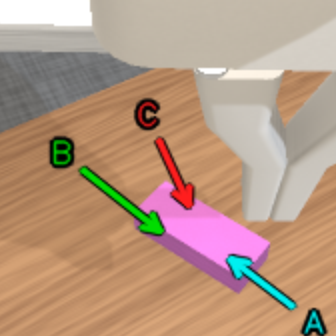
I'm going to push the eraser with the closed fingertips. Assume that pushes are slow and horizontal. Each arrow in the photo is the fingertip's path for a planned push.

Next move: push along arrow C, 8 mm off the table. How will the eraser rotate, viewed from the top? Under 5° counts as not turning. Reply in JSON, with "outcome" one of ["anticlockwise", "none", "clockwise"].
{"outcome": "anticlockwise"}
